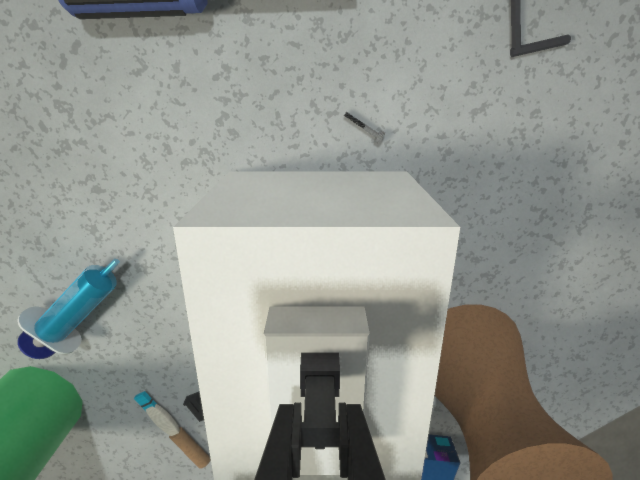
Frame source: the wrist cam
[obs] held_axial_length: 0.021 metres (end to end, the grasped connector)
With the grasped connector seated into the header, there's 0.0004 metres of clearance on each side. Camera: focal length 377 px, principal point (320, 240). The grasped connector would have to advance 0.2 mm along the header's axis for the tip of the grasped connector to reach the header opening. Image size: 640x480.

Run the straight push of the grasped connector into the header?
Yes. It's lined up and straight, so push it straight in.
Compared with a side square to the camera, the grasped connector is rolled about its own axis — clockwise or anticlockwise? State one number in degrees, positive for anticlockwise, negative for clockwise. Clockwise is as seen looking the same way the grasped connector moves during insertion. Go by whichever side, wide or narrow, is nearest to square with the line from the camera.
0
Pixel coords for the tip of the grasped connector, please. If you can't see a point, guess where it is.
(320, 384)
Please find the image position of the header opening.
(320, 384)
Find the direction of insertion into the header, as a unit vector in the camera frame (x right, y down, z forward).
[0.00, -0.39, 0.92]
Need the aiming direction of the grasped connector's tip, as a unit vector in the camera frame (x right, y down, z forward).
[0.00, -0.39, 0.92]
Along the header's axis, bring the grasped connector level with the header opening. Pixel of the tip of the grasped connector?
(320, 384)
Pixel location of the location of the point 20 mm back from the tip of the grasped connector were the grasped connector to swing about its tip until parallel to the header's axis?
(320, 434)
